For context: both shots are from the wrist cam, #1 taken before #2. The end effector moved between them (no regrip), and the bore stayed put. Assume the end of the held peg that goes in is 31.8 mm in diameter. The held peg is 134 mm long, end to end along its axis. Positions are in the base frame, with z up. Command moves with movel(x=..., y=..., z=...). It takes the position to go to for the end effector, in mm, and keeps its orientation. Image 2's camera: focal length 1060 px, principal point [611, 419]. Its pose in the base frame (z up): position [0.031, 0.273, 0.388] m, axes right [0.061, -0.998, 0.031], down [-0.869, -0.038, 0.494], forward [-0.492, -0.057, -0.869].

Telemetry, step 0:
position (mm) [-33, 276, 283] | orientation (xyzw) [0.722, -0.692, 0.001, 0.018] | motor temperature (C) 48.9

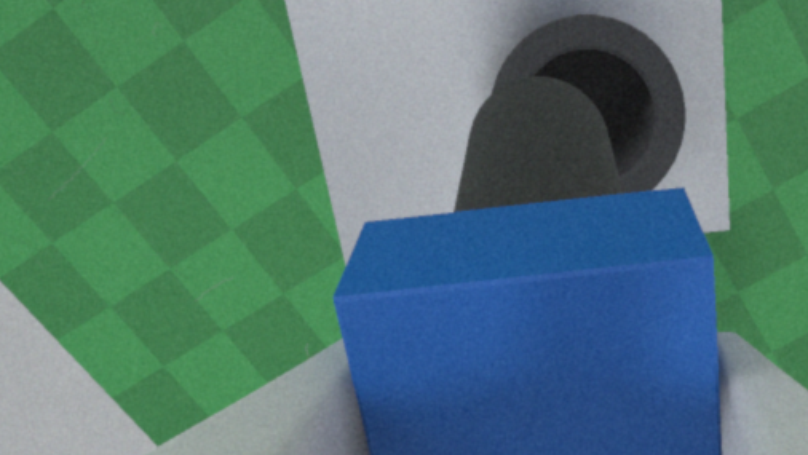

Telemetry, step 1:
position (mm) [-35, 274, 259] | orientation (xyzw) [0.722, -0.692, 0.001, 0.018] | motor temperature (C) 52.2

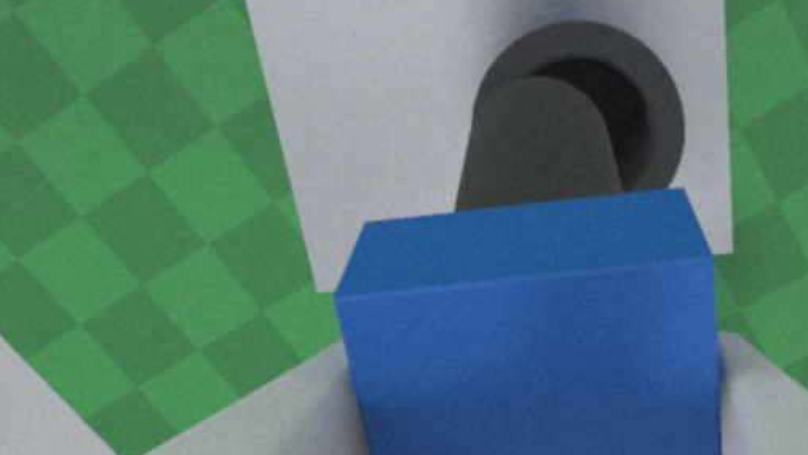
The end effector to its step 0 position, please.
movel(x=-33, y=276, z=283)

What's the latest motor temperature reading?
52.2 C
